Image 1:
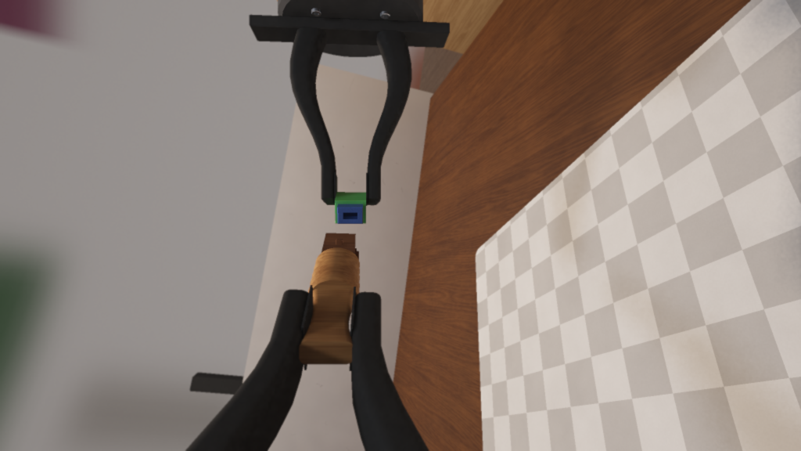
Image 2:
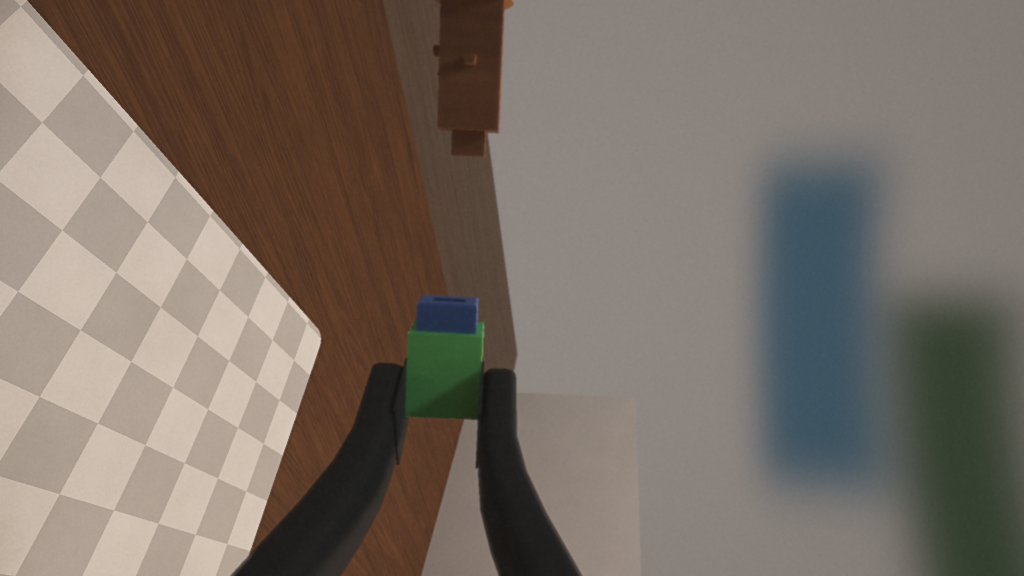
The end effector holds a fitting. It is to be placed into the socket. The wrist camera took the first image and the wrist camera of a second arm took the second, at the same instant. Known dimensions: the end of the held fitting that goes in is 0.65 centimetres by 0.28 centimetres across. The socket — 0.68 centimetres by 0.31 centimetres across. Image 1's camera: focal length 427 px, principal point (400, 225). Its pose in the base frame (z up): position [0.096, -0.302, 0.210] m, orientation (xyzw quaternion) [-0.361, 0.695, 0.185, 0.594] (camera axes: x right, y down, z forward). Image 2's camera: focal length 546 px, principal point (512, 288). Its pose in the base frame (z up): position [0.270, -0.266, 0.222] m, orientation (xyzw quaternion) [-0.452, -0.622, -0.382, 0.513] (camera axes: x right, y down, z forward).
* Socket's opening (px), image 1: (350, 215)
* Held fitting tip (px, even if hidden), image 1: (341, 237)
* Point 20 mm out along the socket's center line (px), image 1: (348, 229)
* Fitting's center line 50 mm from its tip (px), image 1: (334, 293)
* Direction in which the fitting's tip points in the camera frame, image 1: [-0.09, -0.31, 0.95]
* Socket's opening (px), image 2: (448, 299)
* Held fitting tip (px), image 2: (468, 156)
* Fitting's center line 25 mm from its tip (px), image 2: (473, 21)
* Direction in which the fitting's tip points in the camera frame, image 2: [-0.05, 0.98, 0.20]
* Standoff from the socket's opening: 29 mm
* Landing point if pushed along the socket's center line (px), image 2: (461, 300)
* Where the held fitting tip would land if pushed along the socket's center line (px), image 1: (344, 216)
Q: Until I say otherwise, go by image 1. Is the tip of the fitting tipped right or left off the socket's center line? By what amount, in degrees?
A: Left, 1°
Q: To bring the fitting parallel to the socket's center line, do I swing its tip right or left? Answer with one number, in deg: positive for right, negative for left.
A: +1
